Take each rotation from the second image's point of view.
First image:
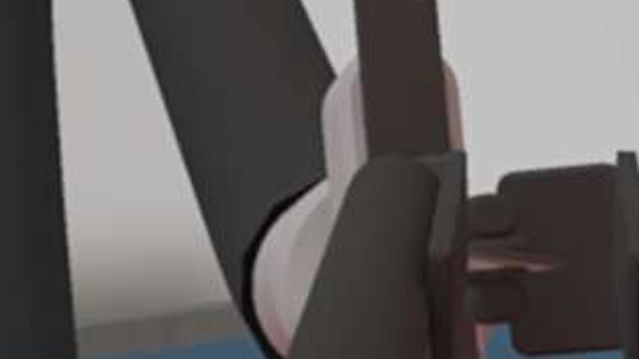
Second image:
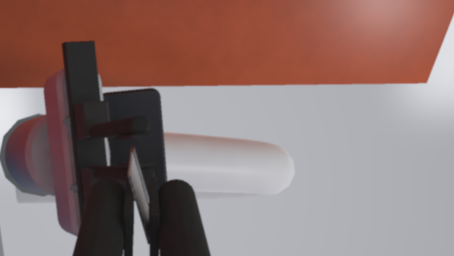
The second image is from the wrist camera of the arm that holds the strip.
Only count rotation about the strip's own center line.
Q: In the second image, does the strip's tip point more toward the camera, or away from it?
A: away
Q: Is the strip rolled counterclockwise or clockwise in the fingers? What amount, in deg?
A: 16° counterclockwise
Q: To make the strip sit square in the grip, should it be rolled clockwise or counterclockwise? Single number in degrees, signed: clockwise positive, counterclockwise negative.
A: 16
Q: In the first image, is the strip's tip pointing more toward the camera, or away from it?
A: toward
